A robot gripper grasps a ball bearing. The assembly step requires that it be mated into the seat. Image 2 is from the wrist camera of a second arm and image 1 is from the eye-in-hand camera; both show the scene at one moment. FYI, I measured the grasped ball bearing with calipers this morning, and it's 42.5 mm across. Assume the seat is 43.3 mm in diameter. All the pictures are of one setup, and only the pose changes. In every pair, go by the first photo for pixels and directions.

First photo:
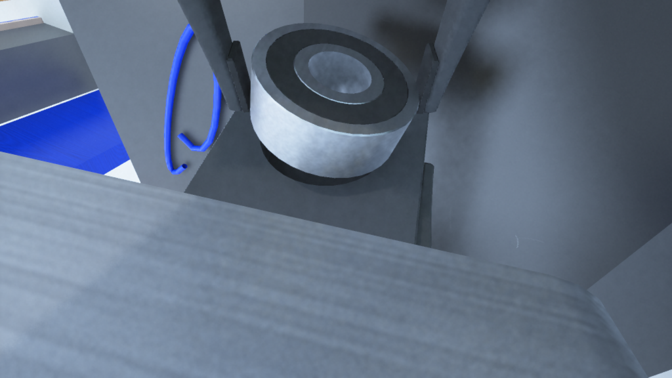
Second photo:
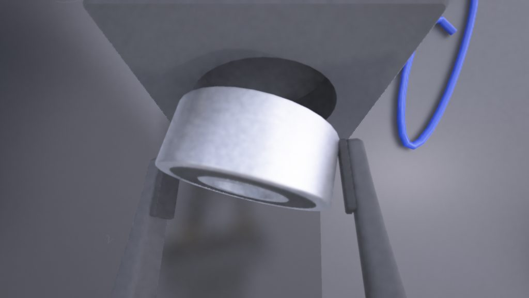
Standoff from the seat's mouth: 11.0 mm

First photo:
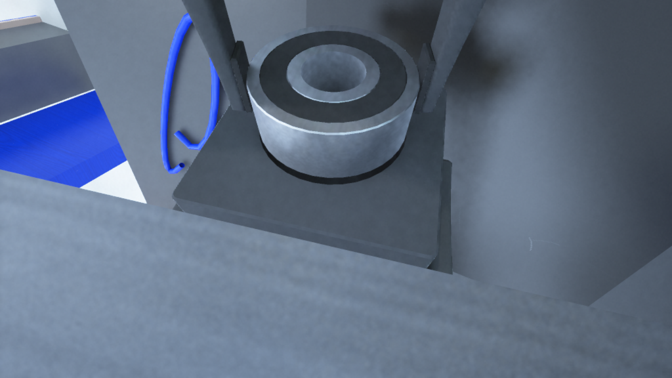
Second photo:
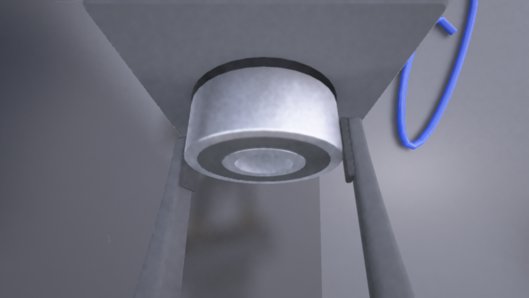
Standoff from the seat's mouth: 2.4 mm

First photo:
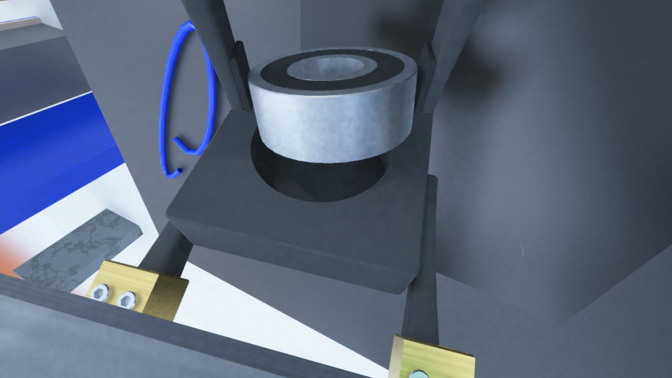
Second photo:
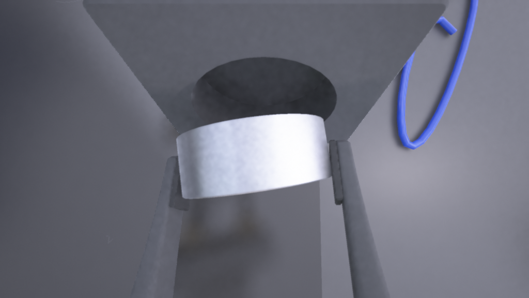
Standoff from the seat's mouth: 7.6 mm

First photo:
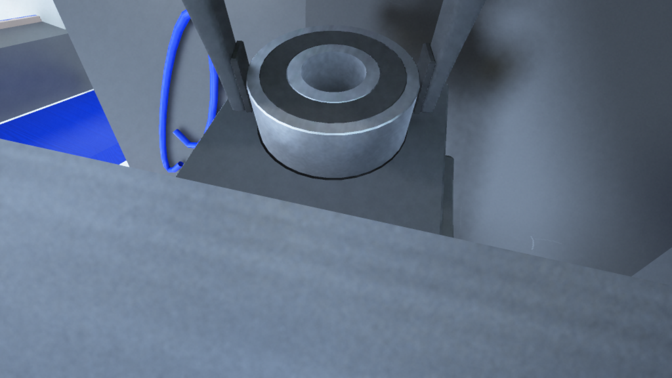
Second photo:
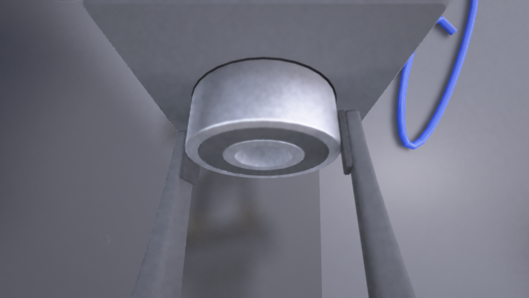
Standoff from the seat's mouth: 0.2 mm
